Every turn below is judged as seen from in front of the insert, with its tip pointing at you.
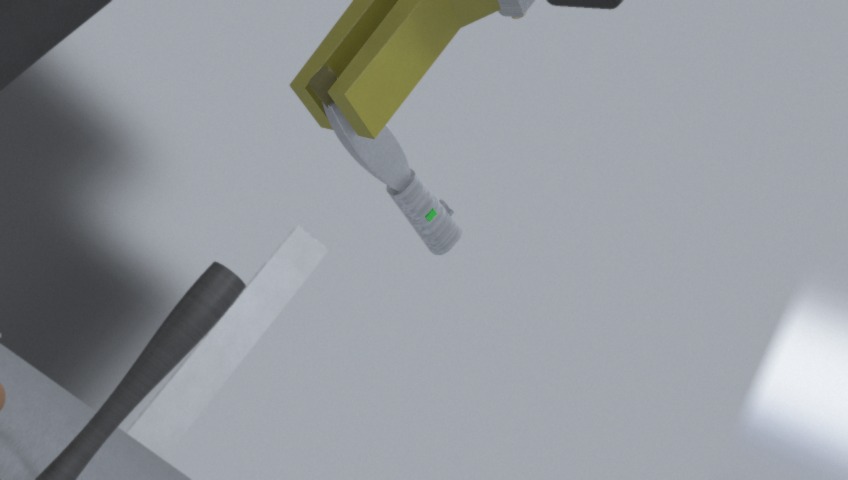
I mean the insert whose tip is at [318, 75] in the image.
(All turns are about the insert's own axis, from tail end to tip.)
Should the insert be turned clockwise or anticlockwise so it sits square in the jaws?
Anticlockwise
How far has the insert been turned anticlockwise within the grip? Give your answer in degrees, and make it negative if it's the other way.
-13
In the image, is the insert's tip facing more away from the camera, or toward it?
Toward
